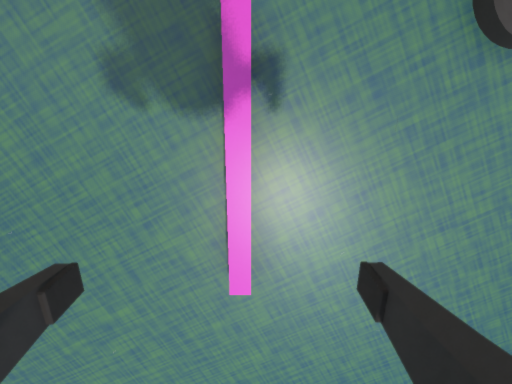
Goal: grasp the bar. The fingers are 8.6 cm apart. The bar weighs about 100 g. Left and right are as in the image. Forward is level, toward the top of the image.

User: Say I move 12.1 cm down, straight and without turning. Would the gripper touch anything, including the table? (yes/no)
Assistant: no

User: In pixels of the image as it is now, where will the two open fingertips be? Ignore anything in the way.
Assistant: (182, 177) and (296, 177)

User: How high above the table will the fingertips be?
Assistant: 3.0 cm

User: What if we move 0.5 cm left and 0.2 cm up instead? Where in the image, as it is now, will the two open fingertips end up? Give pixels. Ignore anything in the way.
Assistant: (62, 279) and (344, 278)

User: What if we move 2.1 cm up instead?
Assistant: (28, 329) and (390, 327)

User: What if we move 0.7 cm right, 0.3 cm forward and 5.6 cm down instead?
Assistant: (163, 204) and (331, 204)

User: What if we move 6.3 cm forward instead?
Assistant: (28, 49) and (389, 52)

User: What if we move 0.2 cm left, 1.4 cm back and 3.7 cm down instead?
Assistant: (134, 252) and (320, 252)

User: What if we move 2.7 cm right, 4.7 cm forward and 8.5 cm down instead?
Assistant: (205, 113) and (357, 113)
